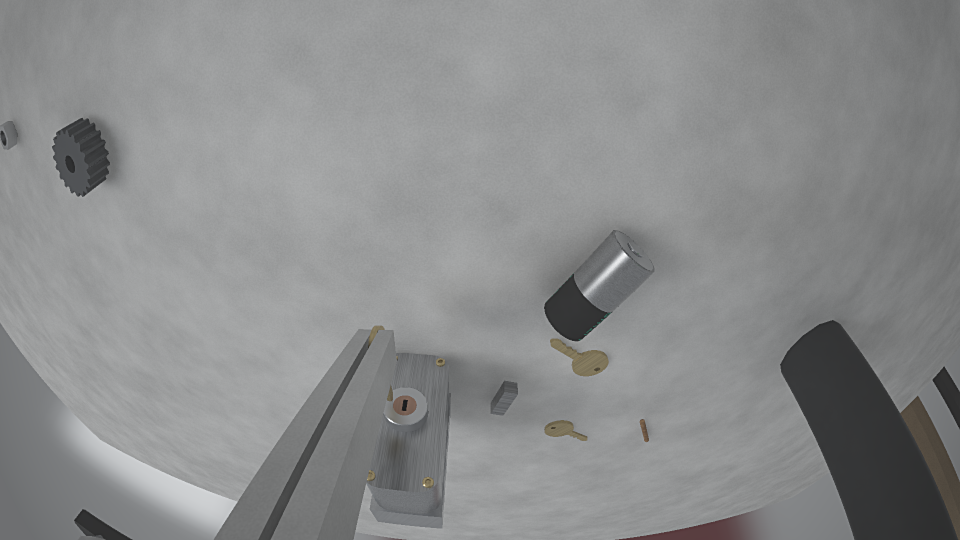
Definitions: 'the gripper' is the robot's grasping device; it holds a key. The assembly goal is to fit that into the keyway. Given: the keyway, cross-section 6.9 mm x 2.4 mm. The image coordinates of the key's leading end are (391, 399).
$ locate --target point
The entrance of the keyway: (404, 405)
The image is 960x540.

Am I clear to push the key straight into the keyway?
No. Swing the key's tail end 3 degrees right and 5 degrees to the near side, pivoting on its leading end. Shift the key 6.5 mm right and 2.8 mm to the near side. Then guide it straight in.

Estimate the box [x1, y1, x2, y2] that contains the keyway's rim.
[401, 399, 407, 411]

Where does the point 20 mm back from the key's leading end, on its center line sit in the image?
(384, 374)

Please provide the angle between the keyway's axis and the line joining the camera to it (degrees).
32

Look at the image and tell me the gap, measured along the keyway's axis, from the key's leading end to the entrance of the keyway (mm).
2.7

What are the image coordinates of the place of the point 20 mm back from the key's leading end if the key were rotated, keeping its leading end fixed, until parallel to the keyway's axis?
(386, 377)

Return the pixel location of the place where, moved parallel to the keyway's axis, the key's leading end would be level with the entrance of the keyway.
(391, 402)

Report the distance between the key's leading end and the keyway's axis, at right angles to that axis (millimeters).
7.1
